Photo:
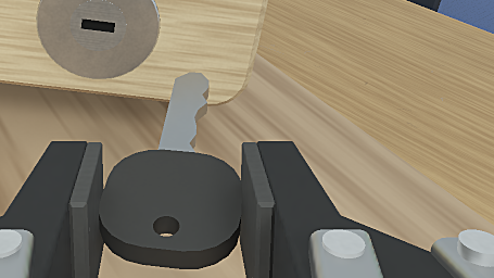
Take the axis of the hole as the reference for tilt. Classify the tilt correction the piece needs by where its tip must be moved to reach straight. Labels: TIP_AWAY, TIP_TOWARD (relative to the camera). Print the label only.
TIP_AWAY
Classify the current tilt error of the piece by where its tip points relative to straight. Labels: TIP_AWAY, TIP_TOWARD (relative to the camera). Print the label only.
TIP_TOWARD
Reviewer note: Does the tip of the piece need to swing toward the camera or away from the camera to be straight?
The tip needs to swing 3° away from the camera.
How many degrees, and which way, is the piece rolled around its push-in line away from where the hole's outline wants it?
8° counterclockwise.
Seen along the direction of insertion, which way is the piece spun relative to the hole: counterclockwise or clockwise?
It's spun counterclockwise.
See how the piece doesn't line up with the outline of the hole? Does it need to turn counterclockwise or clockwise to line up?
clockwise
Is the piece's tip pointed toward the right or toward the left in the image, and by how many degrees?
Toward the right, 9°
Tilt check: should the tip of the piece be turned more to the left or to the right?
left
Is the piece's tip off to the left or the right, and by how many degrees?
The right, 9°
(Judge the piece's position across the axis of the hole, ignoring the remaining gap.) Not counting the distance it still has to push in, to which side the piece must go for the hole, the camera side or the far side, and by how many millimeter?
To the camera side, 0.9 mm.
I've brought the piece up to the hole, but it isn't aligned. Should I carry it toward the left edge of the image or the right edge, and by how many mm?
The left edge, 23.0 mm
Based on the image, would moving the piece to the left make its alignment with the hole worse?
No
